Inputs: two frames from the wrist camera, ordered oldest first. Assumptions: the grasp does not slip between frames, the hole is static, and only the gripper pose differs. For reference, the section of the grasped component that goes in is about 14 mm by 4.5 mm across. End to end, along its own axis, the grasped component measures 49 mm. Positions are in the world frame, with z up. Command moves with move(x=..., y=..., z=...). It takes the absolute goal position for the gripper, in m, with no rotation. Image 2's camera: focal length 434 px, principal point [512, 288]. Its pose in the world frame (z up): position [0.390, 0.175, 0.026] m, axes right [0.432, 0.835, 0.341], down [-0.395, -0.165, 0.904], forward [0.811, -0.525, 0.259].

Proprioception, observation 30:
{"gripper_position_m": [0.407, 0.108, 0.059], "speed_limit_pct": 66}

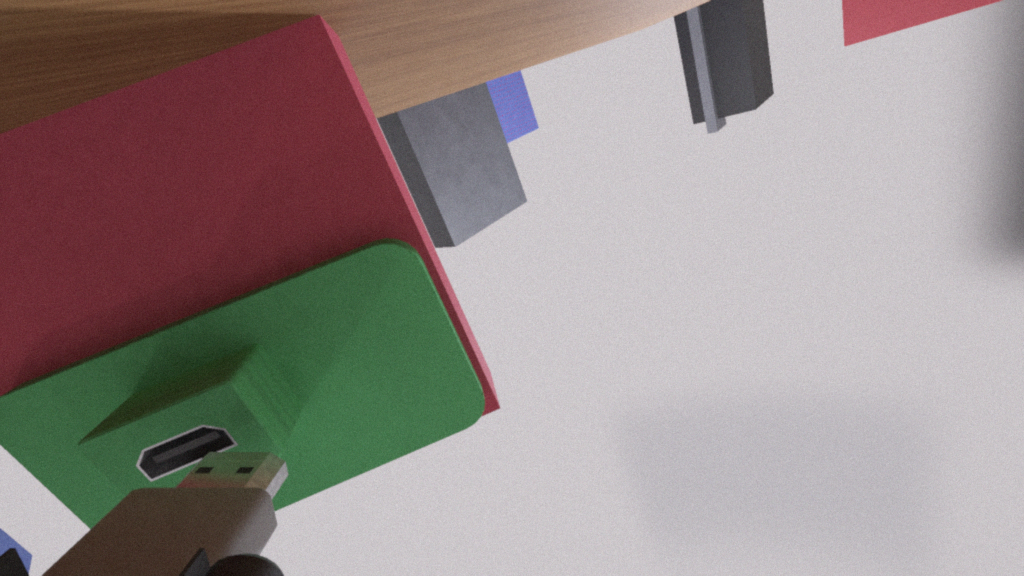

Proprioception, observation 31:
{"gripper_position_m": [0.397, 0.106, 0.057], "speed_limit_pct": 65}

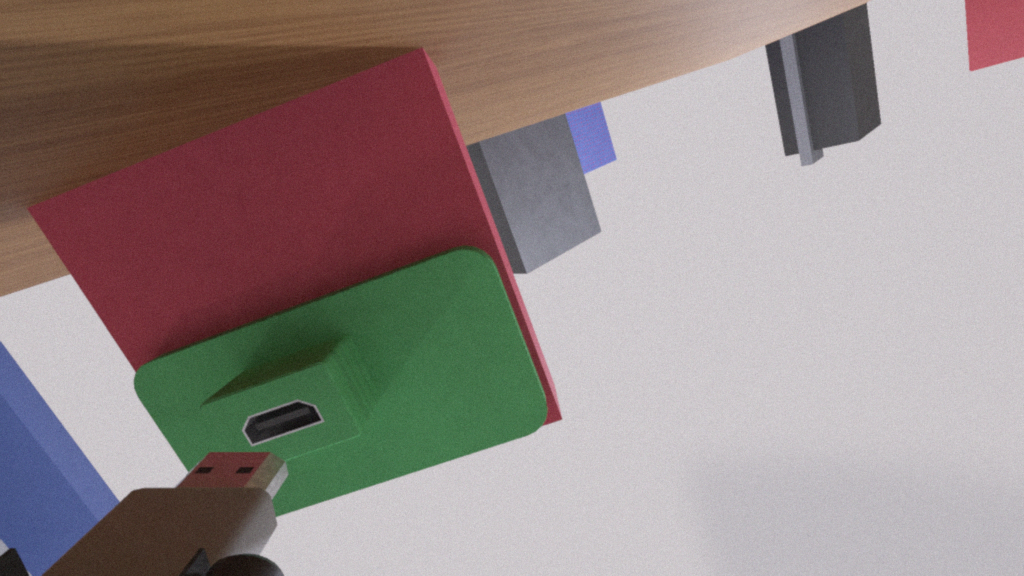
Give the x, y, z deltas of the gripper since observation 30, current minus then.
[-0.010, -0.002, -0.002]
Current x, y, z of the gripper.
[0.397, 0.106, 0.057]
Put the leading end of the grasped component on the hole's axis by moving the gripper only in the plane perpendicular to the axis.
move(x=0.397, y=0.106, z=0.057)
